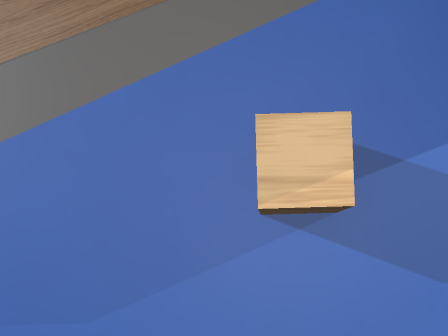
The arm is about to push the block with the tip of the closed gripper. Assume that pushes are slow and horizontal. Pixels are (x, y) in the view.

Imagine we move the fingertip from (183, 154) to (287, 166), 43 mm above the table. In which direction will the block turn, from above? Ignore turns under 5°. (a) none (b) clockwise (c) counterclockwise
a
